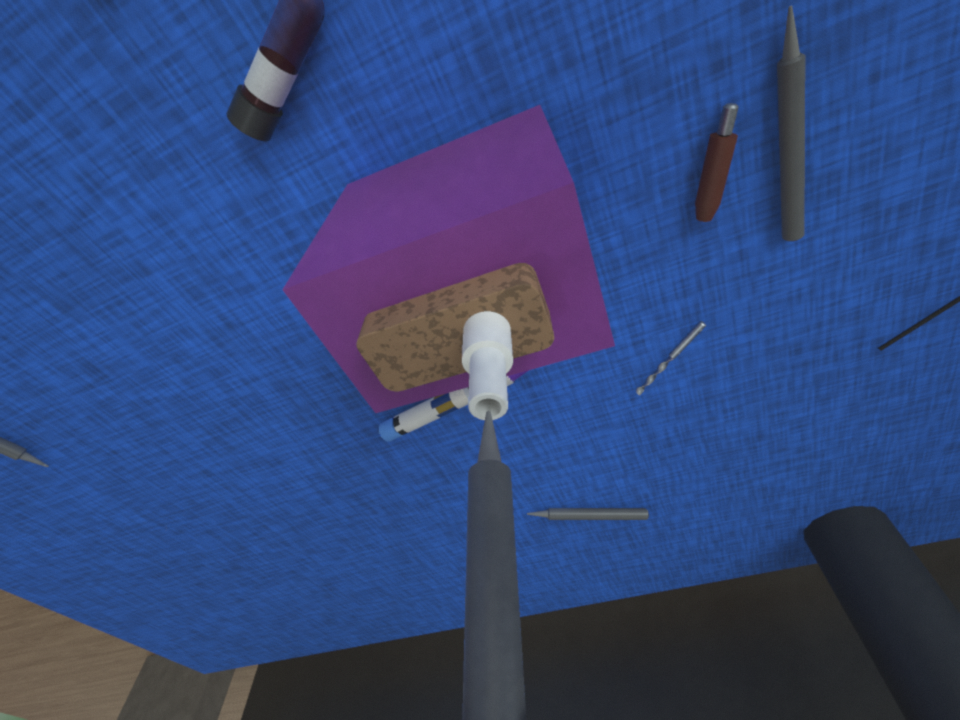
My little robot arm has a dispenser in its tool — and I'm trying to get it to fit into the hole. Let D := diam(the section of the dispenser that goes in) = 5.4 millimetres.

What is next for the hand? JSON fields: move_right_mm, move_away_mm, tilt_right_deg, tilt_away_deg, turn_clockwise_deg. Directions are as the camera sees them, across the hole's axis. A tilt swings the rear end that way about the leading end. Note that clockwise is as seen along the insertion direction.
{"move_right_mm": 0.0, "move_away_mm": 0.2, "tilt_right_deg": 0, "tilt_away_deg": 0, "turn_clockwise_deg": 0}
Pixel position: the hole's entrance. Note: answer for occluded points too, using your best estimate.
(488, 407)
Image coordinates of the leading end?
(488, 412)
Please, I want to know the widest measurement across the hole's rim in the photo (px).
26 px
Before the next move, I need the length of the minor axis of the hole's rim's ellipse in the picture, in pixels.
18 px
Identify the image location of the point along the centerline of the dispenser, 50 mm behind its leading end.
(493, 662)
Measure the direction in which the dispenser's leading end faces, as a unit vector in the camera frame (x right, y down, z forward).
[0.00, -0.64, 0.77]
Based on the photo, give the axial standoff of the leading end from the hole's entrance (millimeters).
1.6 mm
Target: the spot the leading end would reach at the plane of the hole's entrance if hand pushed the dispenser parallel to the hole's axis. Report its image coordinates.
(488, 407)
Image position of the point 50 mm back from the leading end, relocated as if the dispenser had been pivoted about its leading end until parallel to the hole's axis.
(492, 662)
